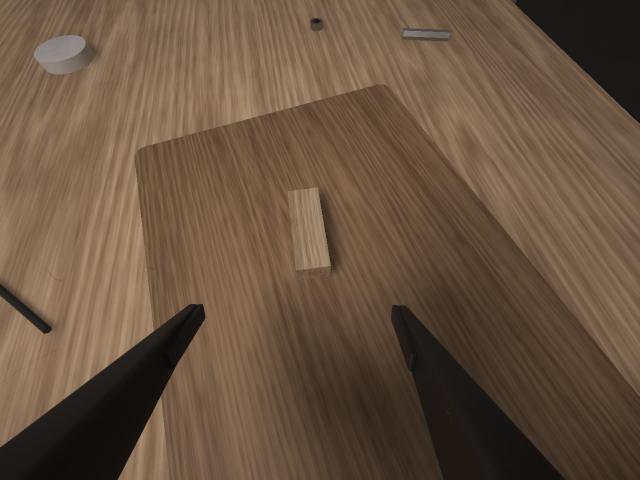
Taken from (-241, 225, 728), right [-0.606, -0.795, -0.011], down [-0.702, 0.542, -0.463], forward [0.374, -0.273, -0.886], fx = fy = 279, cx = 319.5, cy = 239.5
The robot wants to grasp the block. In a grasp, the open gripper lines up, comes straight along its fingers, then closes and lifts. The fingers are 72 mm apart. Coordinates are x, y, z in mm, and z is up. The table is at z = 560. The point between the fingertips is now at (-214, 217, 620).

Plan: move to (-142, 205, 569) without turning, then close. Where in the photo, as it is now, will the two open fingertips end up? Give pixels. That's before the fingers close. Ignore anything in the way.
(202, 230) and (311, 230)

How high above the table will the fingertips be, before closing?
9 mm

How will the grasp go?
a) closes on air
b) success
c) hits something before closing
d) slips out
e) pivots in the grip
c

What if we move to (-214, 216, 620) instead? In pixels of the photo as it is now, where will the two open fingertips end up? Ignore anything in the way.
(208, 308) and (394, 309)

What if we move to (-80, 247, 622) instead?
(39, 143) and (173, 143)
